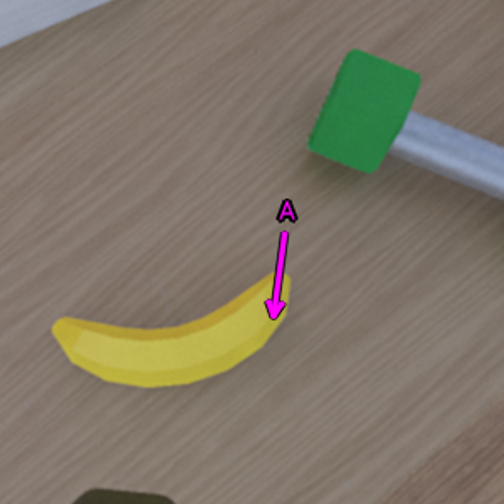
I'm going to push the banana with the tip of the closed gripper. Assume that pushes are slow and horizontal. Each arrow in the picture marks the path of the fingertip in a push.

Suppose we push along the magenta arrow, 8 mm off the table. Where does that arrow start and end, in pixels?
From (284, 233) to (273, 315)

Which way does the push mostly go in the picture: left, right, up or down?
down

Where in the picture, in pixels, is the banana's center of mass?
(179, 341)

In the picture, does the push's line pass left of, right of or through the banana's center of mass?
Right of it

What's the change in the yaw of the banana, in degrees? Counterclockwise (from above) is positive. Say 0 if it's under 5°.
-20
